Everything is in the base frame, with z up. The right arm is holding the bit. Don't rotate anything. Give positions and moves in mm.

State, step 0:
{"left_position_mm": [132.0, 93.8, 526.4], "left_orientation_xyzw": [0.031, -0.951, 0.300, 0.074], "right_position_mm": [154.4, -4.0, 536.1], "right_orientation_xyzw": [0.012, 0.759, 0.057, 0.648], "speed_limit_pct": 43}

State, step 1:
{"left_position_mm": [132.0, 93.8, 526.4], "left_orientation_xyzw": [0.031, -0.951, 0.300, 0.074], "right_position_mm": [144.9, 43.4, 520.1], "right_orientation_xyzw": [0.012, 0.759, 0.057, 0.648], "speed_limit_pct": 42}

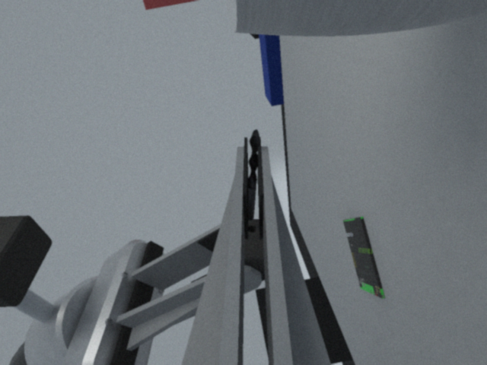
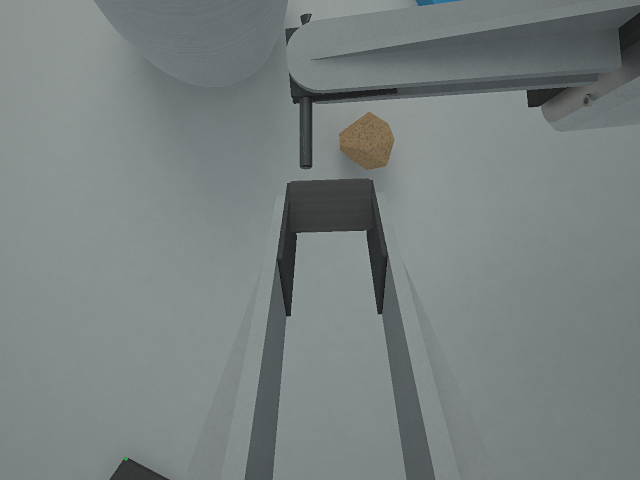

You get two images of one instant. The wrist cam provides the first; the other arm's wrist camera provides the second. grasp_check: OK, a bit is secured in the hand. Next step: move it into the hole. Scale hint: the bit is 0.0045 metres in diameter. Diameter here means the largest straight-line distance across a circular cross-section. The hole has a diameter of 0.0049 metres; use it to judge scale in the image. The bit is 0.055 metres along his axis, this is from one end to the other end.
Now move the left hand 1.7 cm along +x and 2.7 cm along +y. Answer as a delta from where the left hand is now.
[17.0, 27.0, 0.0]
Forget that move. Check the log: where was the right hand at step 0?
[154.4, -4.0, 536.1]
